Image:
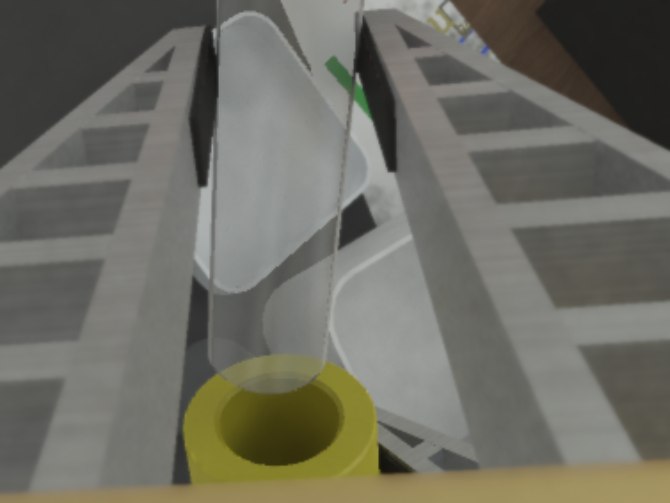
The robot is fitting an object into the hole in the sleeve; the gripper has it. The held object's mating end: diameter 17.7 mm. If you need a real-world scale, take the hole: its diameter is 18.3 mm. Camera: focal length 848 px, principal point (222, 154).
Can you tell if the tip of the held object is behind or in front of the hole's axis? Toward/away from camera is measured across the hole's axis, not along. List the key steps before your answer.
Tip at (266, 356), hole at (278, 415)
Gap along the axis ≈ 8.7 mm
Pushed straight in, it lands at (271, 401)
Its miss has a component of 15.5 px away from the viewer
Scale that way ≈ 4.65 px/mm
Offset = 15.5 / 4.65 = 3.3 mm
=> Behind

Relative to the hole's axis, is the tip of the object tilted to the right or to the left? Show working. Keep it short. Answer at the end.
Tip at (266, 356)
50 mm back along its center line: (287, 40)
If it were straight, that would be at (231, 40)
The difference has a component of 56.0 px to the right
At about 8.07 px/mm, that's 56.0 / 8.07 = 6.9 mm
Its rear end leans asin(6.9 / 50) = 8° that way, so its tip points to the left
=> Left

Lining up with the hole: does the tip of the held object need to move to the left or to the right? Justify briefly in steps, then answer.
Tip at (266, 356), hole at (278, 415)
Gap along the axis ≈ 8.7 mm
Pushed straight in, it lands at (271, 401)
Its miss has a component of 5.9 px to the left
Scale that way ≈ 6.54 px/mm
Offset = 5.9 / 6.54 = 0.9 mm
=> Right

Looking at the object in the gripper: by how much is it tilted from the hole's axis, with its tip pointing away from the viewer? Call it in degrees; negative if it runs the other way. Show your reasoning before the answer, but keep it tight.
If it were straight, the object would be seen about 50° from end-on
It's seen about 50° from end-on
Its rear end leans 50 - 50 = 0°
=> 0
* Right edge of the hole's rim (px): (338, 409)
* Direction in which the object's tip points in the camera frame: [-0.03, 0.89, 0.45]
